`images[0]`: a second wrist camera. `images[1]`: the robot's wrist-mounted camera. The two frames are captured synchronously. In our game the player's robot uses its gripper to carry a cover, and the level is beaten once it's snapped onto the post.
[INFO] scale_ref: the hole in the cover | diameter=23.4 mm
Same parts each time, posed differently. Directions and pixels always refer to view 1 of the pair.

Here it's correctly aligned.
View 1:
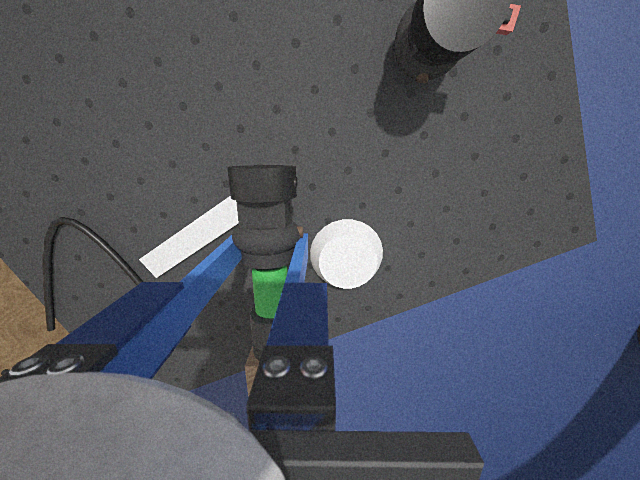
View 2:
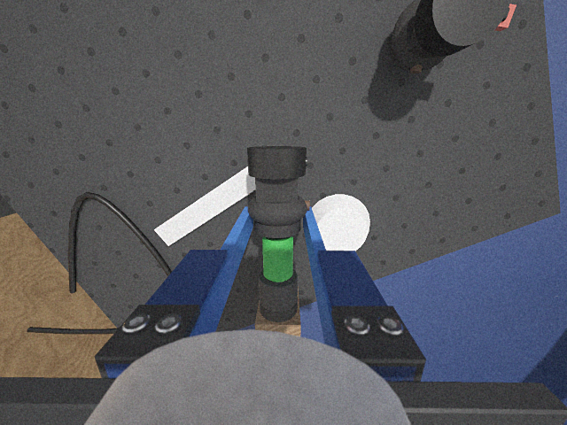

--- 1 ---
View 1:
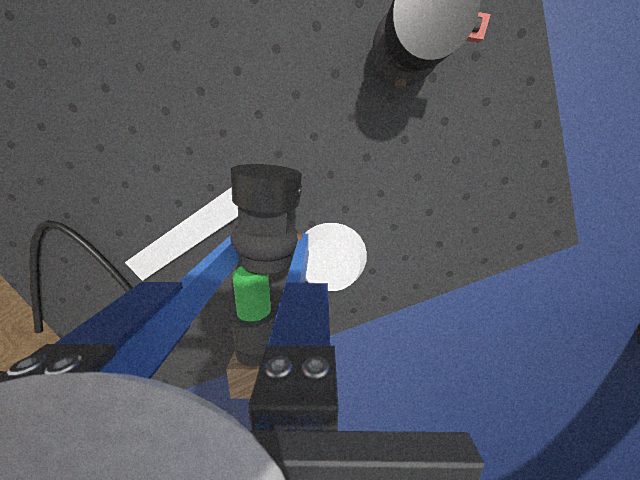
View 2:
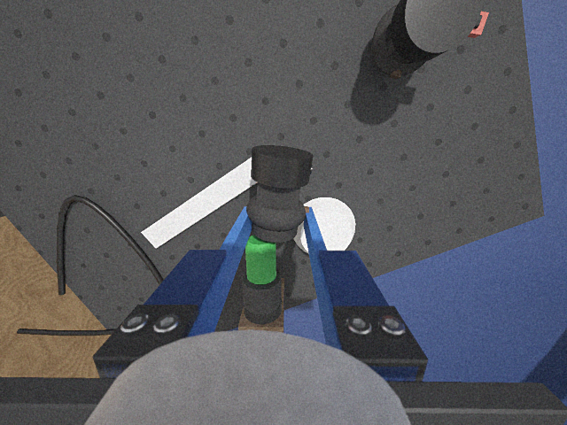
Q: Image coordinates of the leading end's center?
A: [265, 259]
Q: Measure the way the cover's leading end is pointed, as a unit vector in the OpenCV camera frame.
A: [-0.11, 0.89, 0.43]

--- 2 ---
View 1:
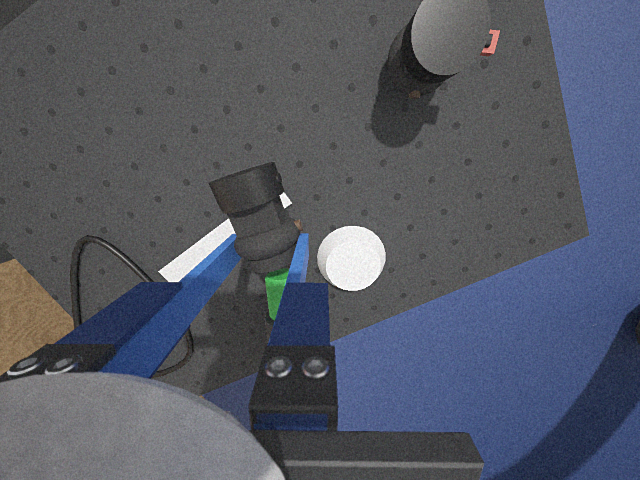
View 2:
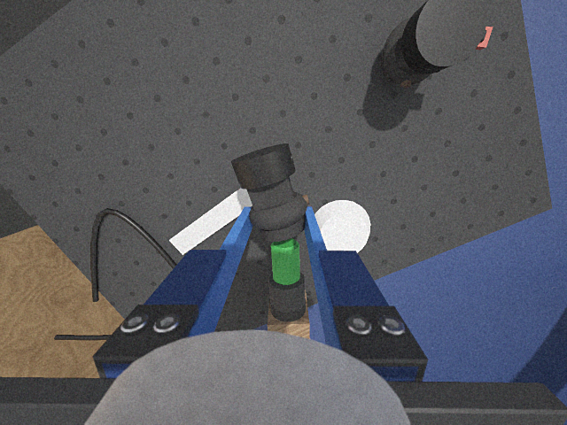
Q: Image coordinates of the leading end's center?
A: [276, 258]
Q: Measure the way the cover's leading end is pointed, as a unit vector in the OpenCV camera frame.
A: [0.28, 0.89, 0.37]
